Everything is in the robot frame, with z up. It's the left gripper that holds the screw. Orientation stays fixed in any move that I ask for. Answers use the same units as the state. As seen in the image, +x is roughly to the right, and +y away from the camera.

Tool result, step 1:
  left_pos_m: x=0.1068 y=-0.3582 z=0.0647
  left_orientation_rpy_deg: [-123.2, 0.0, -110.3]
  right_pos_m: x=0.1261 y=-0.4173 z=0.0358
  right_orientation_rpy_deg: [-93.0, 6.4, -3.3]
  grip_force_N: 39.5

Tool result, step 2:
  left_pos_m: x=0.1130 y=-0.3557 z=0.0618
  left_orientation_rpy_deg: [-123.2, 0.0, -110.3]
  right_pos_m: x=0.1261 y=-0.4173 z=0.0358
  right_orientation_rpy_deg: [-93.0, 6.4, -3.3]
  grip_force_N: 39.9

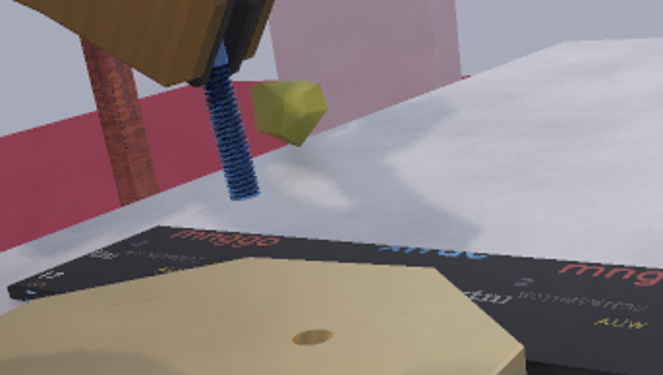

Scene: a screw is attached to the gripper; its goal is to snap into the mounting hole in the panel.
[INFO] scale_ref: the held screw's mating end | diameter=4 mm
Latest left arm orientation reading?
[-123.2, 0.0, -110.3]

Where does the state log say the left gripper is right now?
x=0.1130 y=-0.3557 z=0.0618

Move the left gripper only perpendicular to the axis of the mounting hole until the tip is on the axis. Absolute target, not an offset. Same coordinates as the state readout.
x=0.1185 y=-0.3588 z=0.0618

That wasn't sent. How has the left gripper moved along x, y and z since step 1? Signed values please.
x=0.0062 y=0.0025 z=-0.0029
